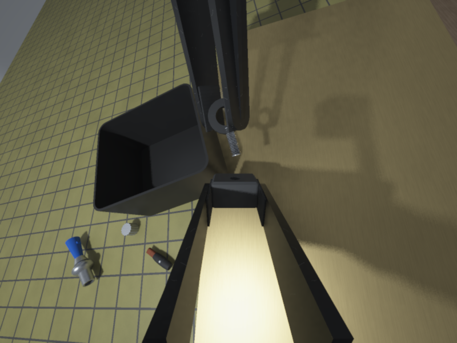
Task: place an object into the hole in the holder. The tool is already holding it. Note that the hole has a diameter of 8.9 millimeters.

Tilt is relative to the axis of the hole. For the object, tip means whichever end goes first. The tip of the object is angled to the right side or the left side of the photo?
It is angled to the right side.

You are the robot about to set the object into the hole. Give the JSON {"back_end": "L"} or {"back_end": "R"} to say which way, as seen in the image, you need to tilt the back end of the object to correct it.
{"back_end": "R"}

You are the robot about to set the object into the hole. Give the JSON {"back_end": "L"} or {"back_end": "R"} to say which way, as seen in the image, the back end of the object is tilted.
{"back_end": "L"}

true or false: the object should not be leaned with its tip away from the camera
false

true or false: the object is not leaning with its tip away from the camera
true

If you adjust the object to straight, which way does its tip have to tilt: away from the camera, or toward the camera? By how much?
Away from the camera, 12 degrees
